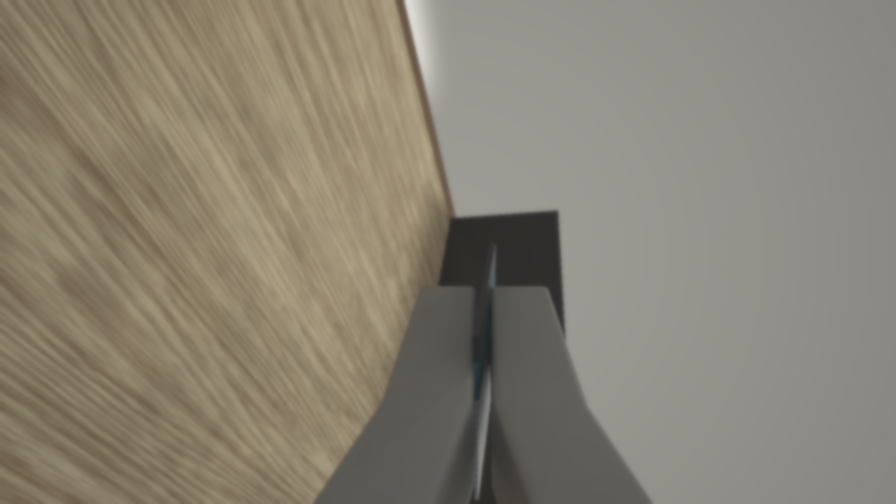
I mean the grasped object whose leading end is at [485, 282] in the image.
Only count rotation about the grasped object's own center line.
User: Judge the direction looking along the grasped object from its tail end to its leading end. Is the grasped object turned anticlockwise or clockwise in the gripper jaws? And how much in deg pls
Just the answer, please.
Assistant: anticlockwise, 6.0°
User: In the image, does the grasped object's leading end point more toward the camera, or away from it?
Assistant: toward
